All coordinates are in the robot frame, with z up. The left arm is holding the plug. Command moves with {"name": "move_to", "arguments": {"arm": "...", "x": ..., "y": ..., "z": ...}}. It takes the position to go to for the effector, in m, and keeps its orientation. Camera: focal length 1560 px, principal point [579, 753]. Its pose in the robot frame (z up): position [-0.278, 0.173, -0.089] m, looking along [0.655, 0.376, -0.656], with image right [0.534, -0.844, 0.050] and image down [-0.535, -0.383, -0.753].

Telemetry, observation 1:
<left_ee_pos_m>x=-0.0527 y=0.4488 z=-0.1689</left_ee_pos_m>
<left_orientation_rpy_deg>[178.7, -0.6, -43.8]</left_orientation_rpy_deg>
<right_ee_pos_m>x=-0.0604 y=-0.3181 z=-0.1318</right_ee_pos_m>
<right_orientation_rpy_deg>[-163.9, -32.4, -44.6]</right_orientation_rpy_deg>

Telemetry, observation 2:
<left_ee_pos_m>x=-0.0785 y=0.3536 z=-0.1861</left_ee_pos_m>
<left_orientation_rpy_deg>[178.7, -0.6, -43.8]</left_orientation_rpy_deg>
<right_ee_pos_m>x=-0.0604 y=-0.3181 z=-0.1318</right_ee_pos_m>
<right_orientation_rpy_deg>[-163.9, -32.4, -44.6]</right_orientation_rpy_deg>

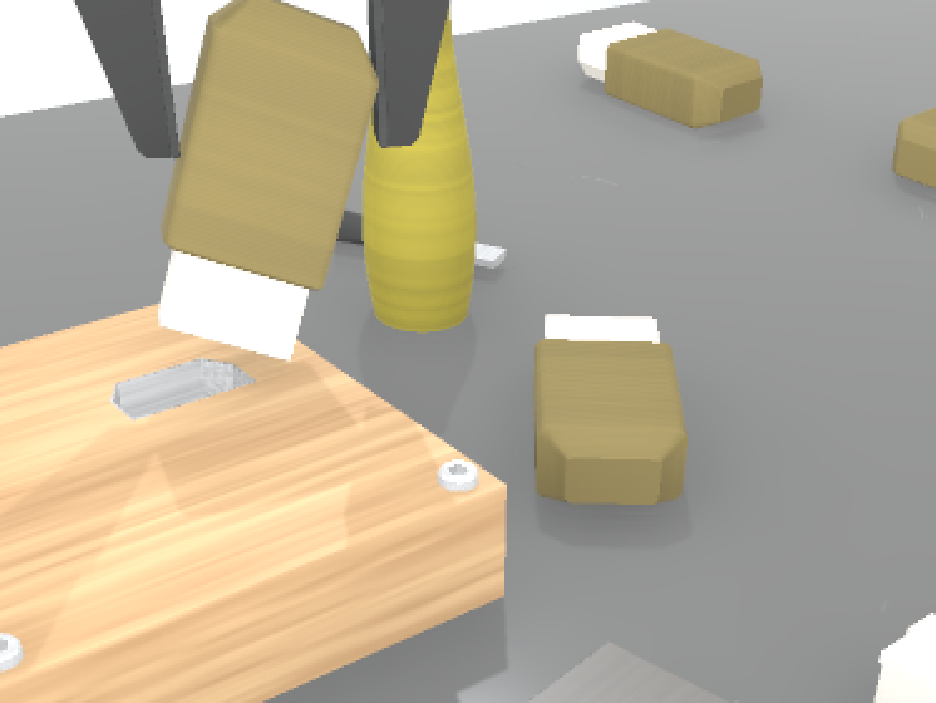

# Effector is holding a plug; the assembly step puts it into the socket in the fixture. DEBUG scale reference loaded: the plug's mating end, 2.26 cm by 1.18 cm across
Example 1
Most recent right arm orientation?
[-163.9, -32.4, -44.6]
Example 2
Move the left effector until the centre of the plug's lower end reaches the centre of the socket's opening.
{"name": "move_to", "arguments": {"arm": "left", "x": -0.0897, "y": 0.3546, "z": -0.1915}}
